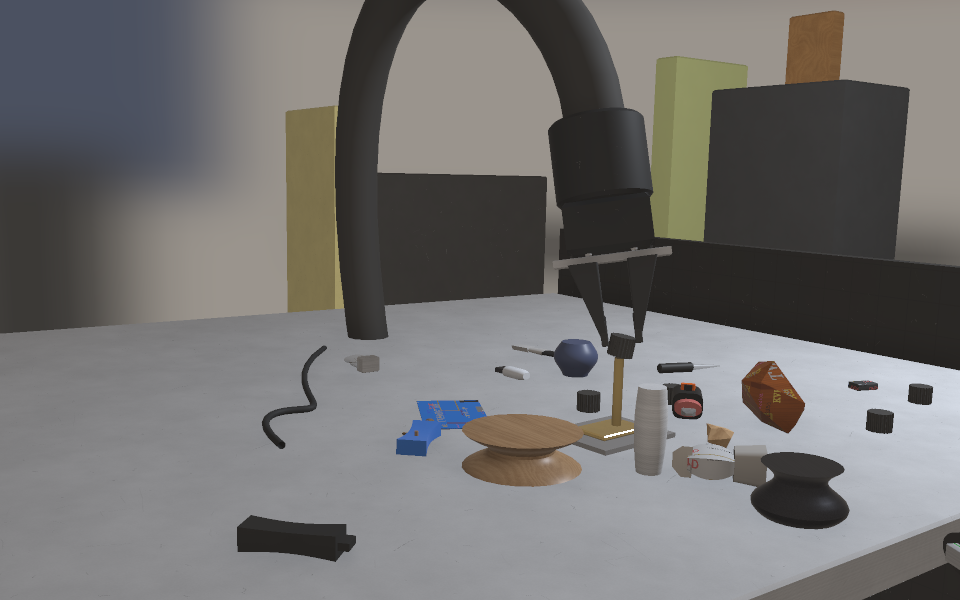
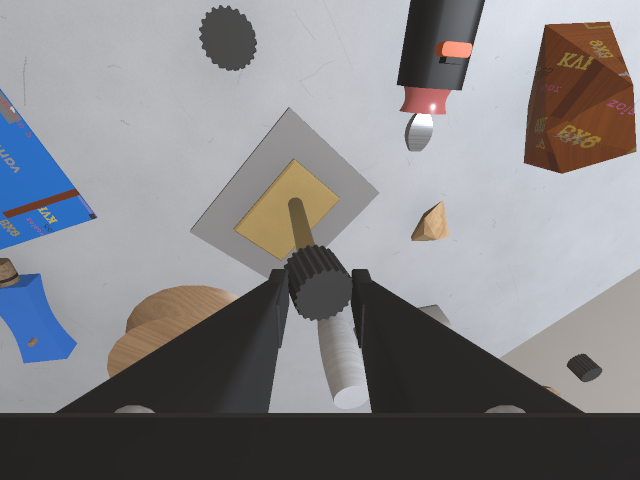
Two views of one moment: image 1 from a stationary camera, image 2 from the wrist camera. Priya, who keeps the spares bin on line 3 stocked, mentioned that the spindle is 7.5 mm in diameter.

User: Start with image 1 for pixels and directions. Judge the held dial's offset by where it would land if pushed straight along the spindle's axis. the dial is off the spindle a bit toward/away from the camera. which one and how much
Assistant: toward, 1.3 mm
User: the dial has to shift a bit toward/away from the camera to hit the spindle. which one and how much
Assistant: away, 1.3 mm
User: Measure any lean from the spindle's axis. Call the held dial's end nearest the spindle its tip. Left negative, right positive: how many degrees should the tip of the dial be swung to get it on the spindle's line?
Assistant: 10°
